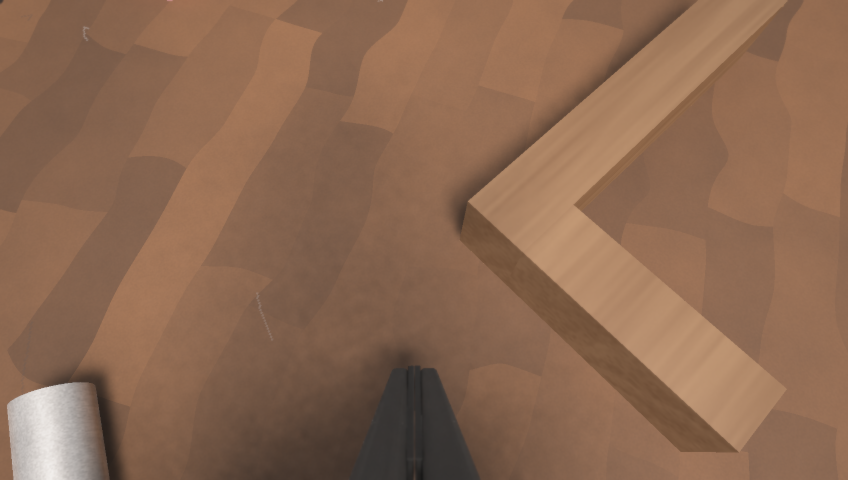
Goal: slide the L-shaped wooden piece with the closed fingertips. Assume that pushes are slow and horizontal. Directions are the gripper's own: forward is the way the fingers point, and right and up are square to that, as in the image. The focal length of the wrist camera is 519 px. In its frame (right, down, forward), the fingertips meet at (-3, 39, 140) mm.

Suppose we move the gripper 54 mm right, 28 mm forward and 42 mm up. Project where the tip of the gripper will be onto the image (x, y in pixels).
(588, 215)

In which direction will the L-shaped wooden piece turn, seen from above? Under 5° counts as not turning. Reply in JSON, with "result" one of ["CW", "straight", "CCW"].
{"result": "straight"}

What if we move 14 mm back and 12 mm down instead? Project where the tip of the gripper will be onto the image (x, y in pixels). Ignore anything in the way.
(414, 458)

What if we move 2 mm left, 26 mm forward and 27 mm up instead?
(408, 263)

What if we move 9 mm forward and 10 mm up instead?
(414, 336)

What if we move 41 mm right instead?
(563, 384)

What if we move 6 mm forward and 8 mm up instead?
(414, 347)

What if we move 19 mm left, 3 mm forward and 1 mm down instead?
(345, 384)

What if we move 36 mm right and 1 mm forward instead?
(546, 382)
